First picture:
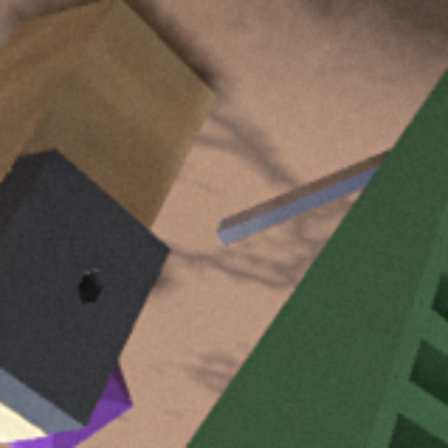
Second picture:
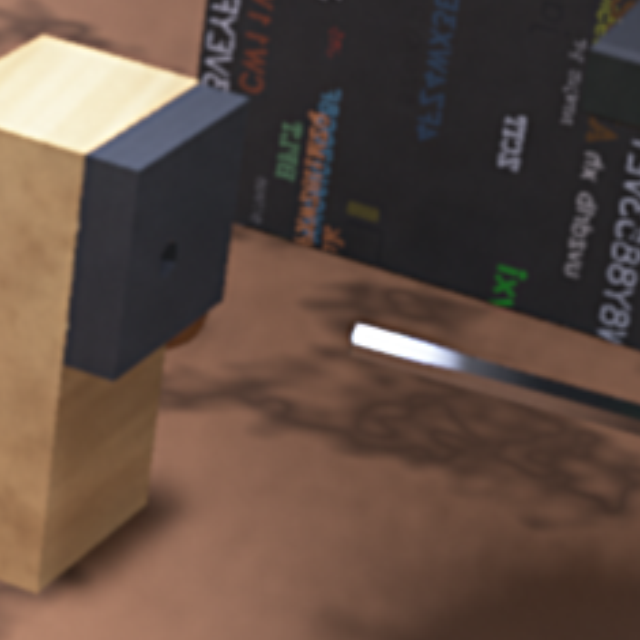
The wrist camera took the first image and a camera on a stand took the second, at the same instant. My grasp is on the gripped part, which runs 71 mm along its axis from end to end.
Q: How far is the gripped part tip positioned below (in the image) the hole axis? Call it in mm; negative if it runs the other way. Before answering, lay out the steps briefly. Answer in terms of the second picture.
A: Tip at (353,340), hole at (168,259)
Gap along the axis ≈ 18.8 mm
Pushed straight in, it lands at (171,282)
Its miss has a component of 20.5 px toward the bottom of the picture
Scale that way ≈ 10.75 px/mm
Offset = 20.5 / 10.75 = 1.9 mm
Final answer: 1.9
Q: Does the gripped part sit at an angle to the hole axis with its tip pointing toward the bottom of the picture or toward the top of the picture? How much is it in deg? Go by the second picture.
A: Down, 2°
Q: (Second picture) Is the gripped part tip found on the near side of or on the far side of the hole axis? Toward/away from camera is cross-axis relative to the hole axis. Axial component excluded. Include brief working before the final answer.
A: The second picture: tip at (353,340), hole at (168,259)
The first picture: tip at (226,232), hole at (90,286)
Let g be the gap along the axis, d the offset away from the second picture's camera, and s the offset downward in the second picture
s ≈ 1.9 mm
In the second picture it looks 18.4 mm out along the axis: 0.93 g + 0.38 d = 18.4
In the first picture it looks -3.2 mm across the axis (down is positive): -0.89 d - 0.47 s = -3.2
Solving: g = 18.7 mm, d = 2.6 mm
Final answer: Far side
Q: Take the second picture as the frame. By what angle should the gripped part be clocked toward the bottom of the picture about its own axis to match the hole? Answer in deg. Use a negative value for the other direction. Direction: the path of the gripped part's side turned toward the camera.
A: -6
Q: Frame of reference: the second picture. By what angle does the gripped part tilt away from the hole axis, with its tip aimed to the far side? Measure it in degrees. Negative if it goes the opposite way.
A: -11
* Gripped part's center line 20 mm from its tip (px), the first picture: (358,177)
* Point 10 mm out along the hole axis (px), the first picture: (160,274)
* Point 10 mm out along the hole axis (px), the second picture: (264,289)
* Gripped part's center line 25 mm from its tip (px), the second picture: (620,414)
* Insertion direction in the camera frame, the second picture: [-0.86, -0.29, 0.41]
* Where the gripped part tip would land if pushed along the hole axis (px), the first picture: (95,257)
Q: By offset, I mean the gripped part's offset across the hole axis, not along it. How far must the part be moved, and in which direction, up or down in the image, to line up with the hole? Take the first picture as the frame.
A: 3.2 mm down
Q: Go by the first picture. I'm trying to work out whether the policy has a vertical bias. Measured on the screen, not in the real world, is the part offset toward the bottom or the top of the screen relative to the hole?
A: Top
